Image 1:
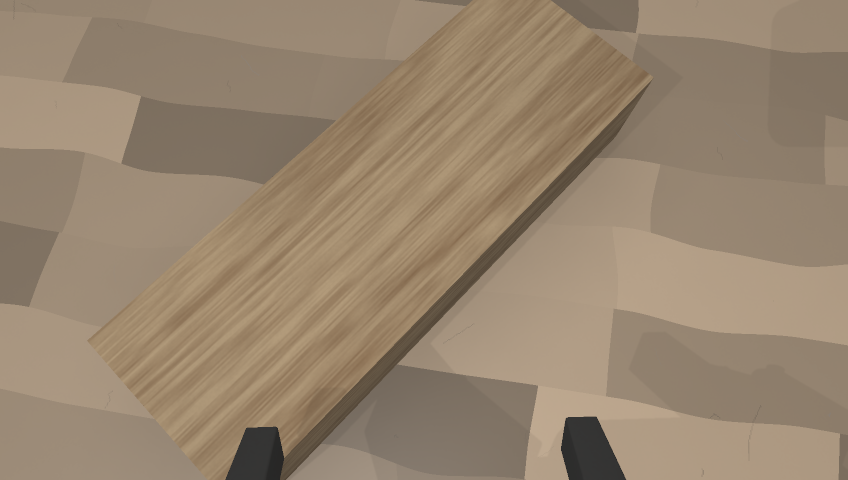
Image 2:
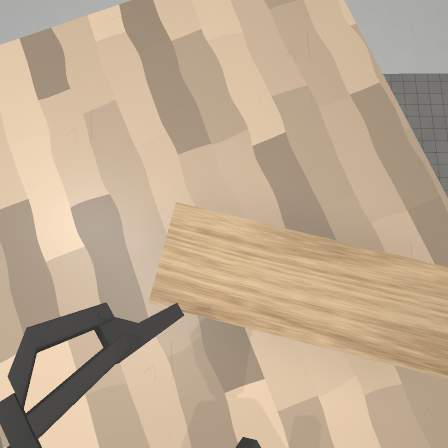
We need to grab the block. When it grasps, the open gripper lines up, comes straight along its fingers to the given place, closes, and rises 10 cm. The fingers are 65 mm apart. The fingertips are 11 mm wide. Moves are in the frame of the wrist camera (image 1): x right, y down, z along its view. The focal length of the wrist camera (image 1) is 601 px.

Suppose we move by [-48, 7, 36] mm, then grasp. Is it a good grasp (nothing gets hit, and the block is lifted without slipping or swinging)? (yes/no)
no
